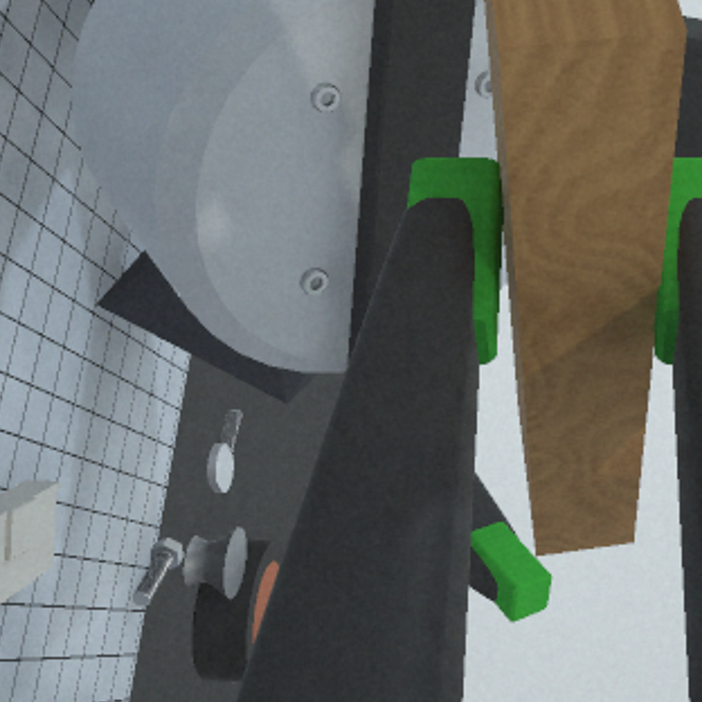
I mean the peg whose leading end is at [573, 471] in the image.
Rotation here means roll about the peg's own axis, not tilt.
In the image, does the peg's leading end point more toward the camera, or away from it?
Away

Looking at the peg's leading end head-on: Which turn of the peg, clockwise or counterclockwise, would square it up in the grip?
Counterclockwise

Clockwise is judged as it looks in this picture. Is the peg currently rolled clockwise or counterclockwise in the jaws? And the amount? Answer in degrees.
Counterclockwise, 8 degrees
